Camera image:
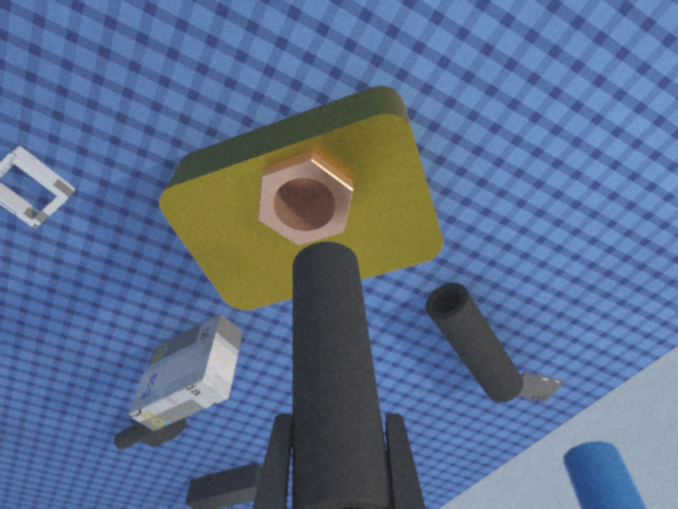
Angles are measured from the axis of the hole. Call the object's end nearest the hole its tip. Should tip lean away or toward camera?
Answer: away
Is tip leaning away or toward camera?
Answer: toward
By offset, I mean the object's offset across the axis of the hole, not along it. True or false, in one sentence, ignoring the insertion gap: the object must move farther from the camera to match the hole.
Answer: False, it must not move farther from the camera.
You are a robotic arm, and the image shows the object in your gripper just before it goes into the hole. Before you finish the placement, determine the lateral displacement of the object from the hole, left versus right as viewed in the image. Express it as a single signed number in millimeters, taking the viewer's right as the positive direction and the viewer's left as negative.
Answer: +10.3 mm
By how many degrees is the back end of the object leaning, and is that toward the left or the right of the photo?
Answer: 4.4°, toward the right.
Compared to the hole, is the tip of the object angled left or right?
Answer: Left.
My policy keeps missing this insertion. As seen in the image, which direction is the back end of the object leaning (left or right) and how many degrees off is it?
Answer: Right, 4.4 degrees
